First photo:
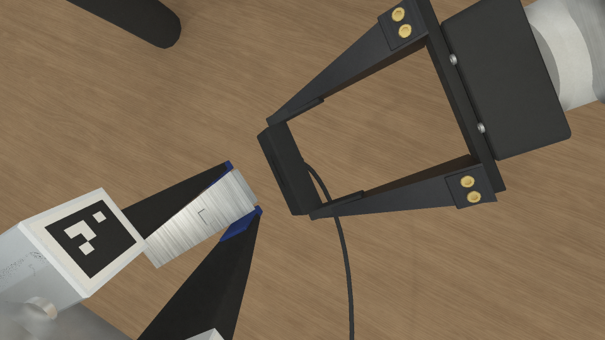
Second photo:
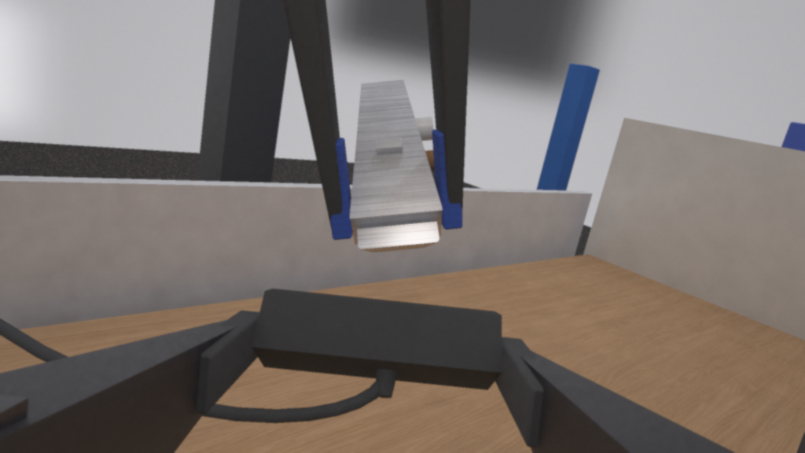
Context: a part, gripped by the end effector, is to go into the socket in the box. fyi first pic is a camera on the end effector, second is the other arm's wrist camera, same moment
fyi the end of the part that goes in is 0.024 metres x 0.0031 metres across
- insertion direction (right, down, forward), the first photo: [0.76, -0.37, 0.53]

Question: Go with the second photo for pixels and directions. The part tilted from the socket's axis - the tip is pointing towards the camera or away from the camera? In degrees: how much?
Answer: 0.0°
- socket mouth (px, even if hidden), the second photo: x=392, y=313
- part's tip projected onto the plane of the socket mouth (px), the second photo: x=392, y=315
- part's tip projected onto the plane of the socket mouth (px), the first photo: x=275, y=172
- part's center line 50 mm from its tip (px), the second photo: x=385, y=117
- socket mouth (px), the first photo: x=276, y=171
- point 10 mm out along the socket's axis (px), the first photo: x=263, y=177
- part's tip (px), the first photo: x=247, y=184

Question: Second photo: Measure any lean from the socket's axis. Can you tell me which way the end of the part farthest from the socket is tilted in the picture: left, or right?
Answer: Left

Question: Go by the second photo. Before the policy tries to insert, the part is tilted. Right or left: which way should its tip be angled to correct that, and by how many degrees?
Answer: Left, 10.4 degrees
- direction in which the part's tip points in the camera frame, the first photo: [0.68, -0.53, 0.51]
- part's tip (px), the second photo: x=399, y=247

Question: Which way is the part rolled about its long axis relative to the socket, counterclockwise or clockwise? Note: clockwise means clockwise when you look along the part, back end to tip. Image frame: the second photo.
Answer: clockwise
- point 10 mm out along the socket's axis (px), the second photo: x=395, y=279
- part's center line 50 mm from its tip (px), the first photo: x=170, y=238
